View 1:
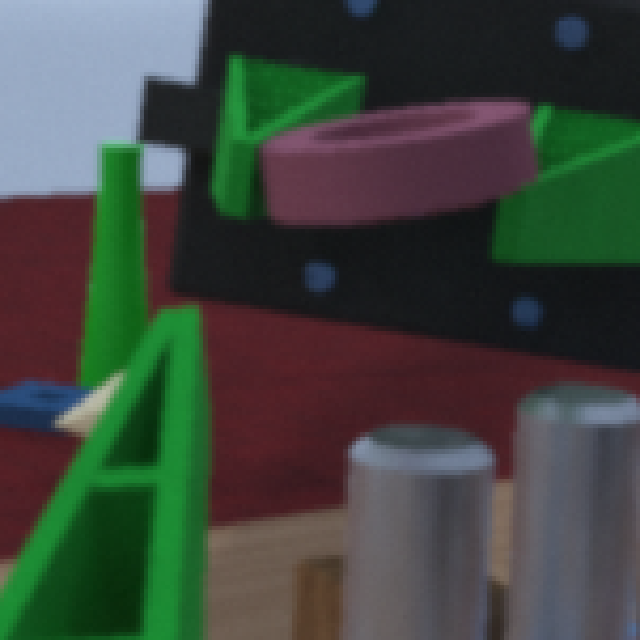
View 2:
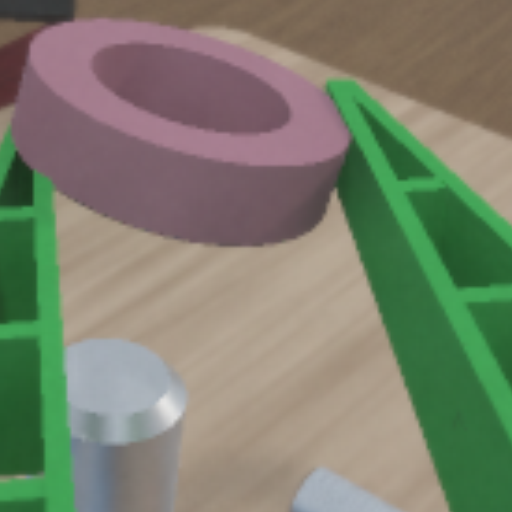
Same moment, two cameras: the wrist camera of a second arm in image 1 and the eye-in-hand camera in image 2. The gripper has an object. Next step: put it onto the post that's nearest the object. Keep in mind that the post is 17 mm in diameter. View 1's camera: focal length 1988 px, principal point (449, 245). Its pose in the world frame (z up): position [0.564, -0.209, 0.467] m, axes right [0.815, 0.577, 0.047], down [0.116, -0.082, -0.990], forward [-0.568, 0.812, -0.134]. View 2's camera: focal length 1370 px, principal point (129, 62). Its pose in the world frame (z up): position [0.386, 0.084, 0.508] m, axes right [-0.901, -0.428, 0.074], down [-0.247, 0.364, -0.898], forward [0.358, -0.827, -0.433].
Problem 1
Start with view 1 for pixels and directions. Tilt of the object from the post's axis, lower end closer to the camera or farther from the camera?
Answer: Farther
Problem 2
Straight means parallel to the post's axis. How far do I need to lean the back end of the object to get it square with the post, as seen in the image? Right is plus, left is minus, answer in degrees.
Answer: 11°
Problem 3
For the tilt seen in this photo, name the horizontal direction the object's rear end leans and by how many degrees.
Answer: Left, 11°
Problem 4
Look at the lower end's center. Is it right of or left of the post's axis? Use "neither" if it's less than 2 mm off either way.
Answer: Left
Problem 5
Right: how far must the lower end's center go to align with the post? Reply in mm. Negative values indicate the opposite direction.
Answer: 3.4
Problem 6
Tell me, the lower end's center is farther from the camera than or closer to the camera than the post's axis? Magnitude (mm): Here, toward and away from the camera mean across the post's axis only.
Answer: 2.6 mm farther
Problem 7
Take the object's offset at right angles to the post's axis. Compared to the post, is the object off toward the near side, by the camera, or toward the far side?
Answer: Toward the far side, 2.6 mm.
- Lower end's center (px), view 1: (404, 196)
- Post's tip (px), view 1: (422, 438)
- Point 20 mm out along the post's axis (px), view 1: (430, 268)
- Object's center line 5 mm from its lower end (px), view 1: (398, 154)
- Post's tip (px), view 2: (109, 375)
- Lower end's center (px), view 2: (168, 162)
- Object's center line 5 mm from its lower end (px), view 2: (182, 117)
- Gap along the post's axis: 27.9 mm
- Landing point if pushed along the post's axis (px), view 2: (146, 389)
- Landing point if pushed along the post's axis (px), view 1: (393, 431)
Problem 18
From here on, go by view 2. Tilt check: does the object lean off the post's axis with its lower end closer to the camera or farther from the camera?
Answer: Closer
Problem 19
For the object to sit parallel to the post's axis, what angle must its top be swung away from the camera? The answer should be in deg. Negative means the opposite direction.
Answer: -5
